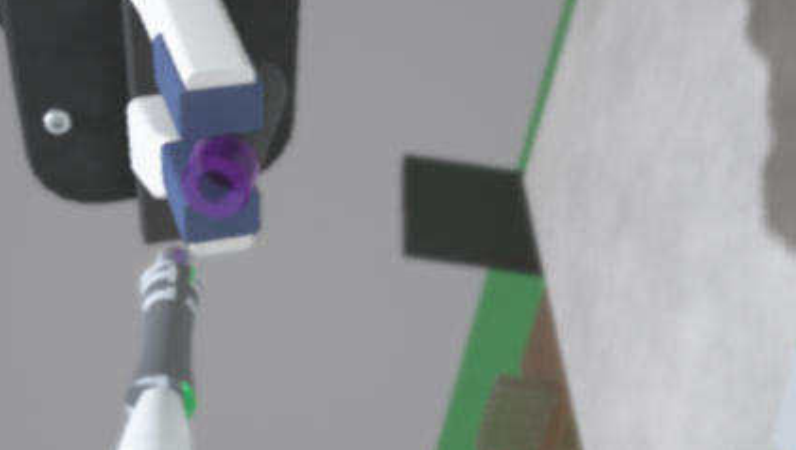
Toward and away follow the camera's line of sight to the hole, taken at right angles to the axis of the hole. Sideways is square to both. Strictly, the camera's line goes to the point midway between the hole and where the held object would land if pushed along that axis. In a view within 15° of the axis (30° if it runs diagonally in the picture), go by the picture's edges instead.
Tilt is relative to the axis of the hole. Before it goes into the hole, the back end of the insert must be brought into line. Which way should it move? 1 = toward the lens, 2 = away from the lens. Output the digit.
2
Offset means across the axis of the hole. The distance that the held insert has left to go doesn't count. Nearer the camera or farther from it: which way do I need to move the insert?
Nearer the camera.
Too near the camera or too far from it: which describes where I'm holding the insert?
Too far from it.
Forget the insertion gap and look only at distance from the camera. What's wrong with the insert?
Too far from the camera.
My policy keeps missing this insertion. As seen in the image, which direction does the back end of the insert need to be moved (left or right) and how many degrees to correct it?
Left, 10 degrees
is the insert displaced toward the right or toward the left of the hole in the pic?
toward the left
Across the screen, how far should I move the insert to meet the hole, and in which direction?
1 mm to the right
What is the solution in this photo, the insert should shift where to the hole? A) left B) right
B
